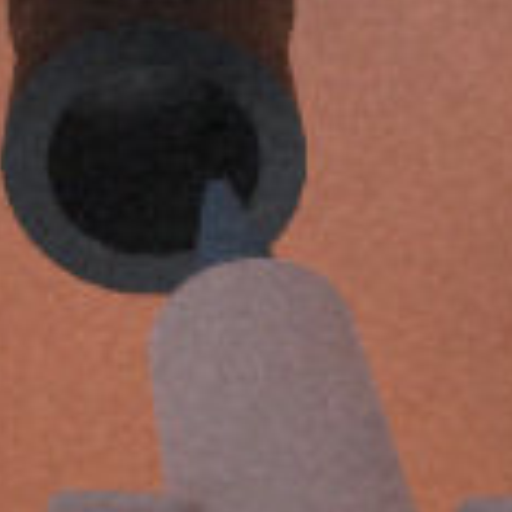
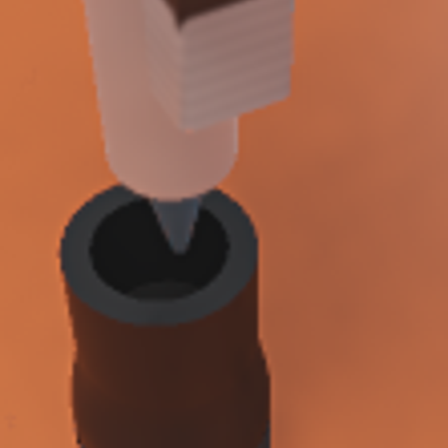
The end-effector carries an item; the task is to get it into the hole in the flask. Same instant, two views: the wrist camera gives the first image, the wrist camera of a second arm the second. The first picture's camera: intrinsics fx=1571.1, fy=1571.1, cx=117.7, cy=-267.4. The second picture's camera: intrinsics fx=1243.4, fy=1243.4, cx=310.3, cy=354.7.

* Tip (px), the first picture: (217, 188)
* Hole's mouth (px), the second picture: (159, 247)
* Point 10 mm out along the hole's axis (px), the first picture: (155, 238)
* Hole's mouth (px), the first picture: (153, 163)
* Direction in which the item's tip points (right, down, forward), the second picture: [-0.04, 0.51, 0.86]
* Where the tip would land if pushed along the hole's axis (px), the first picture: (214, 157)
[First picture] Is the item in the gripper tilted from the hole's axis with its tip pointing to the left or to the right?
Left
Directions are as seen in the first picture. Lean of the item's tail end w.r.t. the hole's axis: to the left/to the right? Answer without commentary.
Right
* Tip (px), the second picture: (179, 247)
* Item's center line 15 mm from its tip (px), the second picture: (173, 161)
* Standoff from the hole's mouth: 4.4 mm
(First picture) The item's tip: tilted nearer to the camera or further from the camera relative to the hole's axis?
Nearer
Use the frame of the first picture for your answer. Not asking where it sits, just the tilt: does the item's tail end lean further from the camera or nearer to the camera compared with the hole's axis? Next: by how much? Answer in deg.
3° further
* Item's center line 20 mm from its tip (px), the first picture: (259, 378)
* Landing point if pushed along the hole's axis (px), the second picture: (181, 272)
